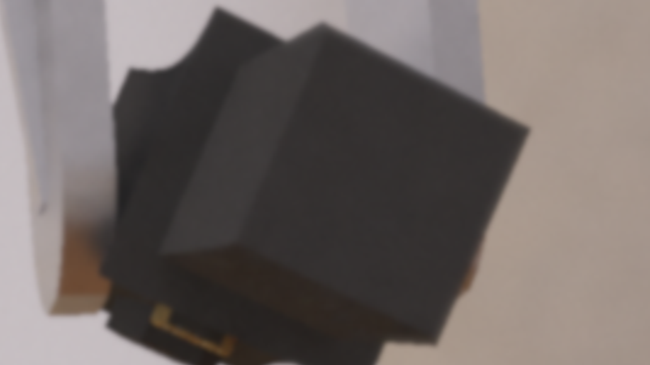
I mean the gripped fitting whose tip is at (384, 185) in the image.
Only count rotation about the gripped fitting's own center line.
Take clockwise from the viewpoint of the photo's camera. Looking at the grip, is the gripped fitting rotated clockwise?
yes
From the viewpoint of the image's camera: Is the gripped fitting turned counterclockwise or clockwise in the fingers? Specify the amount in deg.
clockwise, 25.2°
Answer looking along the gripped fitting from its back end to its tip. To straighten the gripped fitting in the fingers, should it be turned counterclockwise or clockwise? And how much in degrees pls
clockwise, 25.2°
